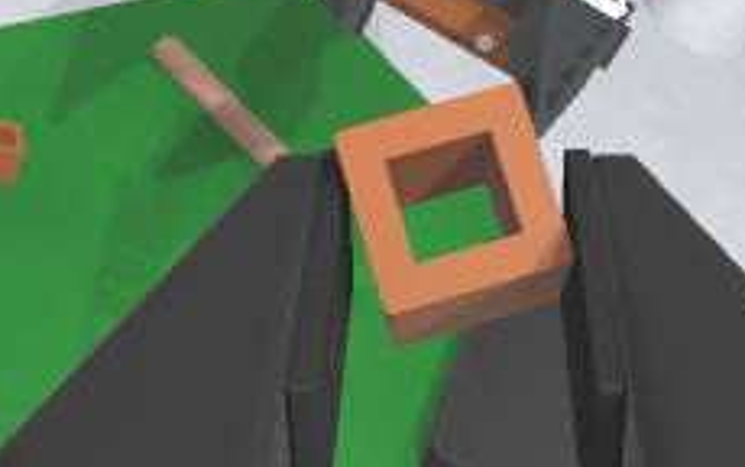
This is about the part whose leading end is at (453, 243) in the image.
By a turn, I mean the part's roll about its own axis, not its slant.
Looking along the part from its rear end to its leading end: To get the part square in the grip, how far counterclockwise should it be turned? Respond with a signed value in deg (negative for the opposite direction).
-17
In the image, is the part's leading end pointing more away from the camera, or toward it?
Away
